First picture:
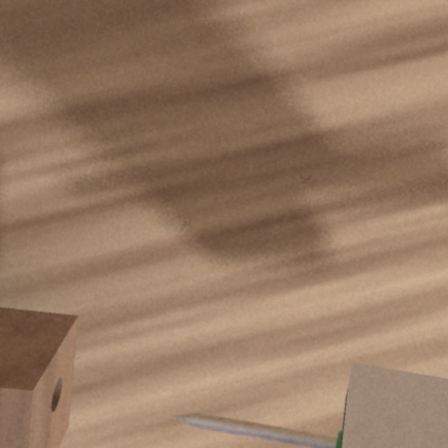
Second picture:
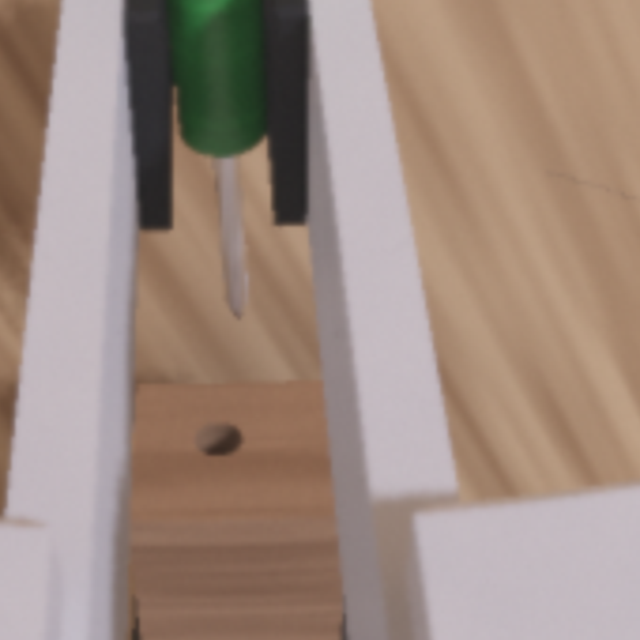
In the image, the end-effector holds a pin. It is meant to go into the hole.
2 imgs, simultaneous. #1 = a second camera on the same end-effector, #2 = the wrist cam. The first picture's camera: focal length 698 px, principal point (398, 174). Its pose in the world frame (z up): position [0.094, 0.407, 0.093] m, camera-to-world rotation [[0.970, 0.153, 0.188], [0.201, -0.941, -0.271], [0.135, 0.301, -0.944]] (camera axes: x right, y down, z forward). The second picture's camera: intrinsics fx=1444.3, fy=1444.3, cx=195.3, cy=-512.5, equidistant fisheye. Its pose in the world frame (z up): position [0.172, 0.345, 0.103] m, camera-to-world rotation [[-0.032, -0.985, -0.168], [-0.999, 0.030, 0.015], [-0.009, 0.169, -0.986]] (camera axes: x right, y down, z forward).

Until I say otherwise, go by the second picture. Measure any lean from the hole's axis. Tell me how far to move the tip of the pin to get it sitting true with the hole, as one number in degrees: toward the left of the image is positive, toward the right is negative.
2°
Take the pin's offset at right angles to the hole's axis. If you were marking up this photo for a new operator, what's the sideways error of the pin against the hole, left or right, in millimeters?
Right, 2.0 mm
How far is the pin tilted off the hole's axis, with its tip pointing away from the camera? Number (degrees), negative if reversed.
10
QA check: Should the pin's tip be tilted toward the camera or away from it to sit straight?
The tip should be tilted 10° toward the camera.
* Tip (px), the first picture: (174, 416)
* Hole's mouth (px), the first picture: (56, 394)
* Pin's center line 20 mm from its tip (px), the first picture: (322, 442)
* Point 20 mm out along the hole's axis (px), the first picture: (215, 408)
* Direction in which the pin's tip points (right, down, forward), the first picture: [-0.98, -0.18, -0.01]
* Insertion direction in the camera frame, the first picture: [-0.97, -0.15, -0.19]
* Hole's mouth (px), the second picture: (218, 439)
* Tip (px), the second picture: (238, 319)
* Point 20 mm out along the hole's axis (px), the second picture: (212, 277)
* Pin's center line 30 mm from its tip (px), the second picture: (219, 61)
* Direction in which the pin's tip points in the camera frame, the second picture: [0.06, 0.94, 0.34]
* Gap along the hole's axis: 14.8 mm
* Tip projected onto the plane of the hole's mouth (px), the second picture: (241, 435)
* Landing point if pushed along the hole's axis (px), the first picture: (56, 406)
